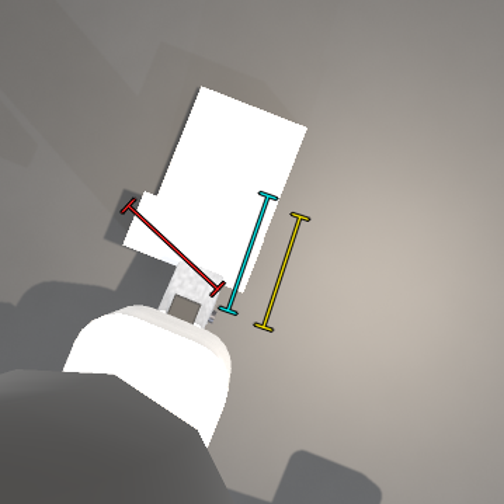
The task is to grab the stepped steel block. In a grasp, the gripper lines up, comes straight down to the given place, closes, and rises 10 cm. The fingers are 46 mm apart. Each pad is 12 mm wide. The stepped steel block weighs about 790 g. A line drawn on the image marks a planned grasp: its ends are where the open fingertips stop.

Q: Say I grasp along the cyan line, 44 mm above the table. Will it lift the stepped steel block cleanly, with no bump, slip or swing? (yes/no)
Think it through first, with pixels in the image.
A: Open fingertips: (227, 310) and (268, 195)
Way in: clear.
The fingers overlap it by 26 mm from their tips.
Width at the pads: 20 mm
Once gripped, the pads press on it head-on.
Weight: about 790 g
Center of mass: (209, 215), 24 mm horizontally from the middle of where it's gripped
The pads can hold that.
Answer: yes
